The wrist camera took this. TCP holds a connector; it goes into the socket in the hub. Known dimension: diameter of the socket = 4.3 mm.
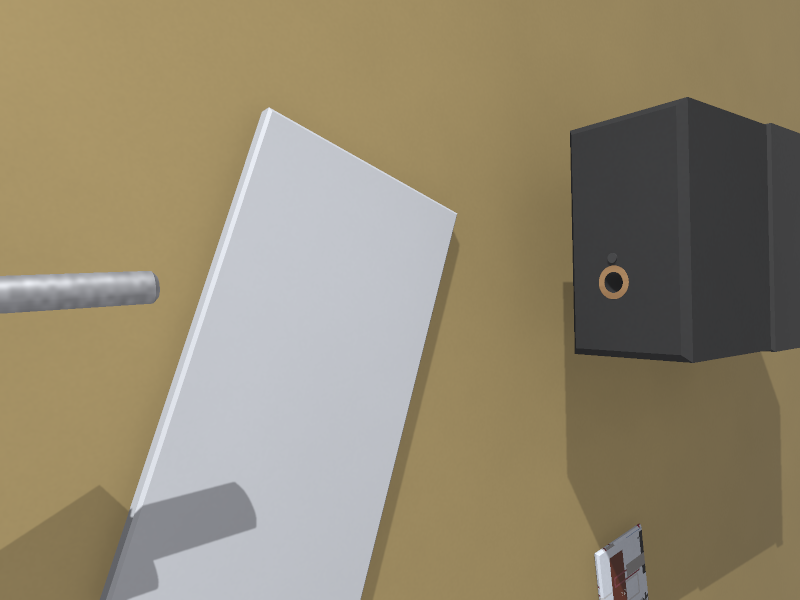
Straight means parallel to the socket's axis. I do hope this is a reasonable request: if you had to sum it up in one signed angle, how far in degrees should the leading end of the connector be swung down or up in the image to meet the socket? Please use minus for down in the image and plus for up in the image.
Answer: -2°
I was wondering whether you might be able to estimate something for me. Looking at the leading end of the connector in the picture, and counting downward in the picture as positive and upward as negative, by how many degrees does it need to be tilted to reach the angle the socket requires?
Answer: +2°
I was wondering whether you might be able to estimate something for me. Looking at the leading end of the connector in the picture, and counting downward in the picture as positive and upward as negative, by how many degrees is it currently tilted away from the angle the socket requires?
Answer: -2°
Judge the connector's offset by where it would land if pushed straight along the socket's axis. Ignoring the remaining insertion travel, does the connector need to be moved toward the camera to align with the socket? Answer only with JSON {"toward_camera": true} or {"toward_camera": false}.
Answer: {"toward_camera": true}
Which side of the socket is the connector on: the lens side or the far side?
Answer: the far side
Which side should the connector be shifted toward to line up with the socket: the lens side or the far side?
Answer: the lens side
